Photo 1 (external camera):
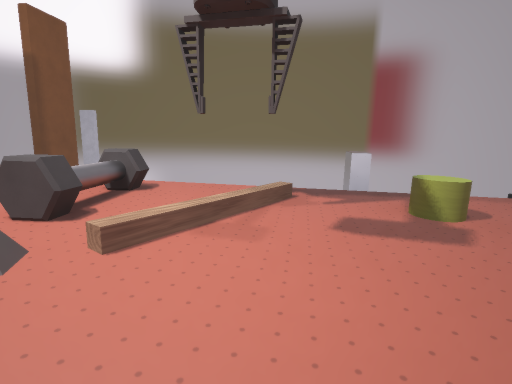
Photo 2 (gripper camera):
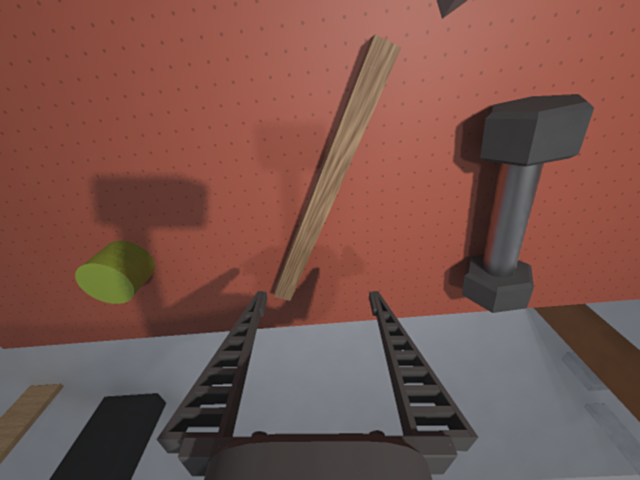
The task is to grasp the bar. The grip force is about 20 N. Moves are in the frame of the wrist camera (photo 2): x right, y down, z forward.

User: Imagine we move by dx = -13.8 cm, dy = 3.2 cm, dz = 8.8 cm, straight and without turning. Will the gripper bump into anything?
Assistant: No.

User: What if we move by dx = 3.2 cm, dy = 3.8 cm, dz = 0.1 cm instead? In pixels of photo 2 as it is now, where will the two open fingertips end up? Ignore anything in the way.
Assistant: (321, 357) and (422, 357)

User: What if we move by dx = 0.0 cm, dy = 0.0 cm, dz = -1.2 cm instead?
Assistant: (262, 298) and (372, 298)

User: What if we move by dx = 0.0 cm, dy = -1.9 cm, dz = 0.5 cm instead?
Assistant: (269, 262) and (367, 262)
